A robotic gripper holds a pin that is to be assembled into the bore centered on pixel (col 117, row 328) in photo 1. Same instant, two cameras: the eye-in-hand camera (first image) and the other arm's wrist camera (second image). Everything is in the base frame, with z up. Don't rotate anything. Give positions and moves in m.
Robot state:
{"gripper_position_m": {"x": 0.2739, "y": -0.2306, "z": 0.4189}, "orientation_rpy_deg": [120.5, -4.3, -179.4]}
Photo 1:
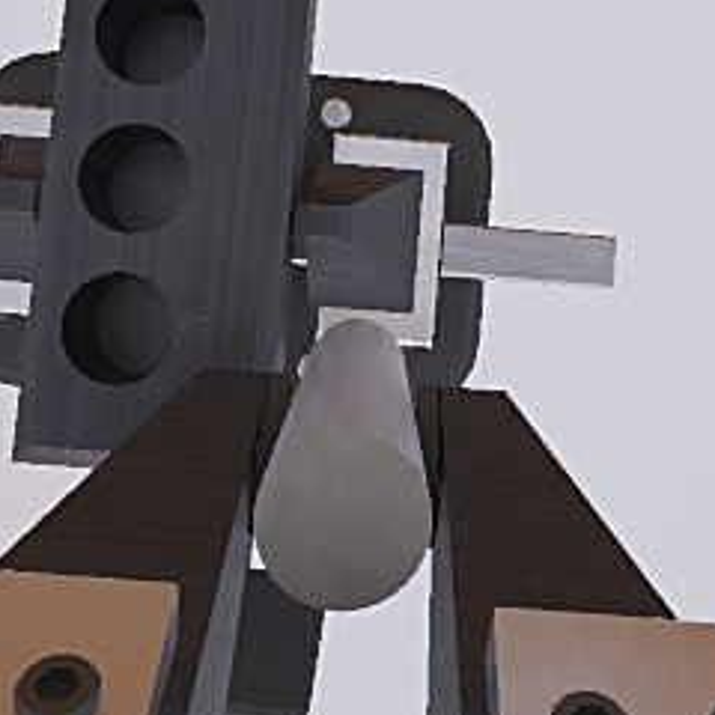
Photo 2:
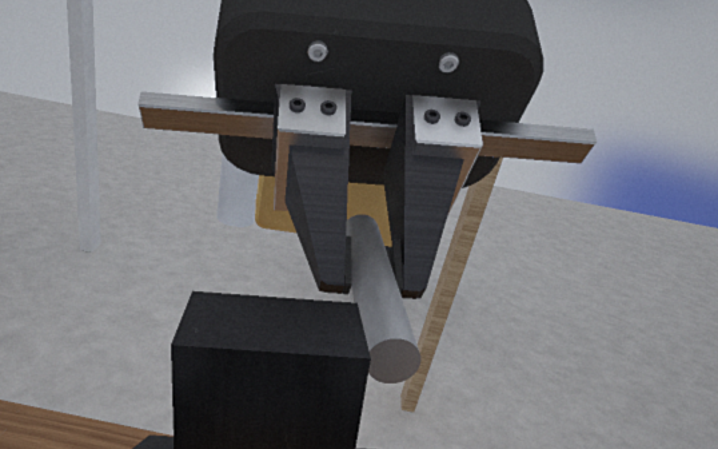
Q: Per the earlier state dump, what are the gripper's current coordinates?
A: {"x": 0.2739, "y": -0.2306, "z": 0.4189}
